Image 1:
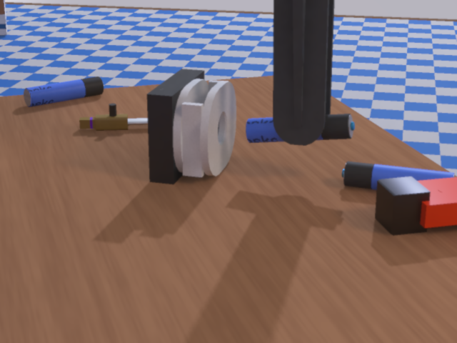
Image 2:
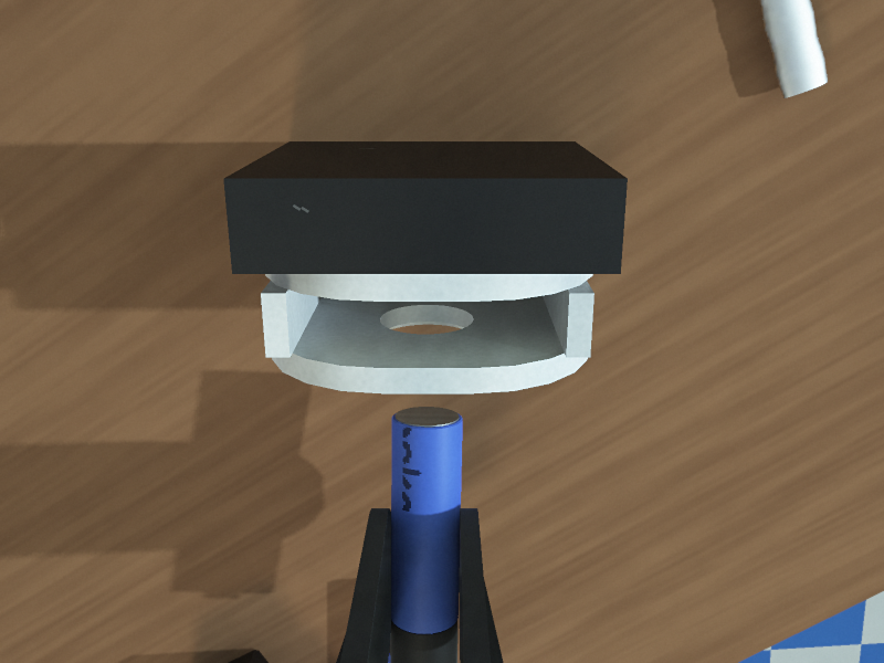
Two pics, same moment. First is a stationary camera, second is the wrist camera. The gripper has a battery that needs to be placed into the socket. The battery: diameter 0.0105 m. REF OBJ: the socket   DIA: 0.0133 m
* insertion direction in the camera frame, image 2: [0.00, -0.95, -0.33]
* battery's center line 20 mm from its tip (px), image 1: [294, 128]
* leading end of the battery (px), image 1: [248, 130]

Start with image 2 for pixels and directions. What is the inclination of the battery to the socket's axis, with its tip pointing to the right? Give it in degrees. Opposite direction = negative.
1
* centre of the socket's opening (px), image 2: [426, 340]
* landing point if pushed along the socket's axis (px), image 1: [222, 128]
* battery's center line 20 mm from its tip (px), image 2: [425, 541]

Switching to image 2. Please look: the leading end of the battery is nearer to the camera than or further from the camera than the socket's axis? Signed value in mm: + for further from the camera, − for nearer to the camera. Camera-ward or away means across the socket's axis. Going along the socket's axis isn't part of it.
0.0
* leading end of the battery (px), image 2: [427, 415]

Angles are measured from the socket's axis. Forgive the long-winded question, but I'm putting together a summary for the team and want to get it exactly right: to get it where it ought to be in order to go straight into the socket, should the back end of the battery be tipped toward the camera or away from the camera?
Away

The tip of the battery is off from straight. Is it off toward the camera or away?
away
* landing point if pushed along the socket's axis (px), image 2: [426, 340]
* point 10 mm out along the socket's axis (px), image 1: [244, 130]
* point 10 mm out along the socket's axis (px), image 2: [427, 404]
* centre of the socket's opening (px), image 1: [222, 128]

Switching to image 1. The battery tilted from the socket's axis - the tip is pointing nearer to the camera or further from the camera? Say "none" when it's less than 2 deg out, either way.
further

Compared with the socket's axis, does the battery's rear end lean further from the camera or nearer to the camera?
nearer
